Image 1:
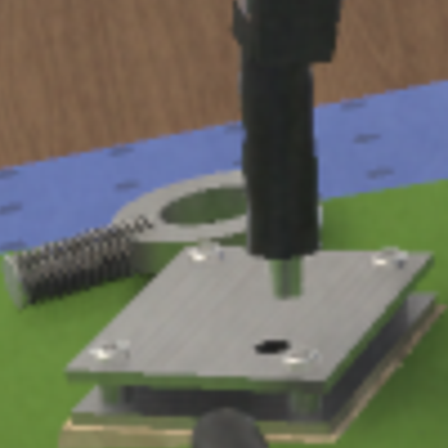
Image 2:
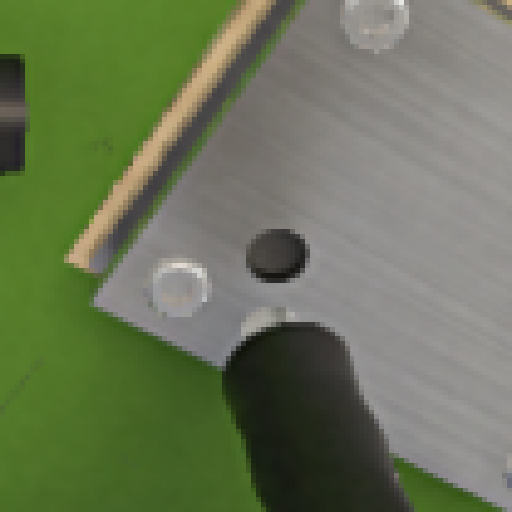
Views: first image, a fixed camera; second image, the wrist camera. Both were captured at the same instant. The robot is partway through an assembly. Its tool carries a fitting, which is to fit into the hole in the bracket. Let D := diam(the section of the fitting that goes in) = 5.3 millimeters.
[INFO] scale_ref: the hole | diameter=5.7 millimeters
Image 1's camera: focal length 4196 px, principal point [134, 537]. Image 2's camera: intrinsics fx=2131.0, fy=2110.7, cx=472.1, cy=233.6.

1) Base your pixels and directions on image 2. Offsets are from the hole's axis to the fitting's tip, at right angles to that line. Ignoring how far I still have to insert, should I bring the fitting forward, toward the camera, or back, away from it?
I should bring it forward.

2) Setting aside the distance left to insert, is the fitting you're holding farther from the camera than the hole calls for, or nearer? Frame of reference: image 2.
Farther

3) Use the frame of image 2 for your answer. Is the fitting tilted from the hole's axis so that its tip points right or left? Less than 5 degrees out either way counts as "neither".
neither

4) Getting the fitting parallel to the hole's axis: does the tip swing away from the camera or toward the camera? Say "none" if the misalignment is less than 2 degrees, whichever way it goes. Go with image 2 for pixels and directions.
away

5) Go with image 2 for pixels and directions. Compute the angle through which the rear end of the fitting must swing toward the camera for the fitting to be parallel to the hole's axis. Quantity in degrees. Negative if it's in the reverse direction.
5.2

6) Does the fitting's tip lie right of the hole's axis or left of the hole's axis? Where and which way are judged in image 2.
left

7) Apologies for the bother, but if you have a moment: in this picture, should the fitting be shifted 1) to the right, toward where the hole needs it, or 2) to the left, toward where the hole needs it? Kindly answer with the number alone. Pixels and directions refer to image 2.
1
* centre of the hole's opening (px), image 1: [272, 347]
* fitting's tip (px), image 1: [286, 294]
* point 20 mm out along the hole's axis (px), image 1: [259, 223]
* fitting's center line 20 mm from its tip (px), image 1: [280, 164]
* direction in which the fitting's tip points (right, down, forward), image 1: [0.06, 0.95, 0.32]
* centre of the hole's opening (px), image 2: [277, 256]
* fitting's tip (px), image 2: [269, 330]
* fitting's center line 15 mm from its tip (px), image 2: [308, 431]
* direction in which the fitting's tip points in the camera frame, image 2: [-0.29, -0.52, 0.81]
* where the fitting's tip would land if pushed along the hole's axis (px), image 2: [257, 282]
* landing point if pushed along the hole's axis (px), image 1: [292, 348]

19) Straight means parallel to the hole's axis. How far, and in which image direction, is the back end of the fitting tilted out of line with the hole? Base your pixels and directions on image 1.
3.1° to the right

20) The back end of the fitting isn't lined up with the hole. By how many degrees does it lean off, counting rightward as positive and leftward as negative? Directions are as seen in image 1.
+3.1°
